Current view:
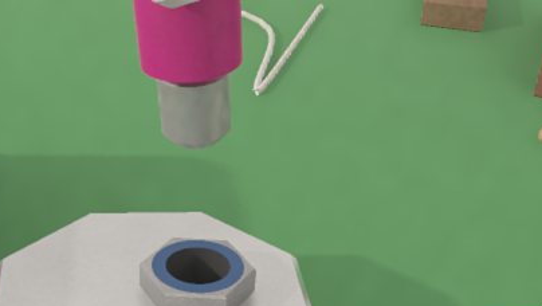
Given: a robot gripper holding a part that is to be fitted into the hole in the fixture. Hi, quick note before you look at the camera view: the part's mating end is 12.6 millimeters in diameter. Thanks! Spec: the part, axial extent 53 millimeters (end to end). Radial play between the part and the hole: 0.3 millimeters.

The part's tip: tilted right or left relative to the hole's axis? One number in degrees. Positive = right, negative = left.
6
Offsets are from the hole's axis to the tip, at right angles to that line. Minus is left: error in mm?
-1.1 mm
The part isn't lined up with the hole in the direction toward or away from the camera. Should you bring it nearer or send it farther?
Nearer
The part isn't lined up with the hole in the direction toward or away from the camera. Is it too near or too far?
Too far
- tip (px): (197, 137)
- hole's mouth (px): (197, 265)
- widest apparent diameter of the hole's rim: 65 px
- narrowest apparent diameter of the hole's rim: 37 px
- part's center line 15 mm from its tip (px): (191, 55)
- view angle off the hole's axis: 56°
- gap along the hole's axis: 26.6 mm
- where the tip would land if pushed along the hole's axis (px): (192, 259)
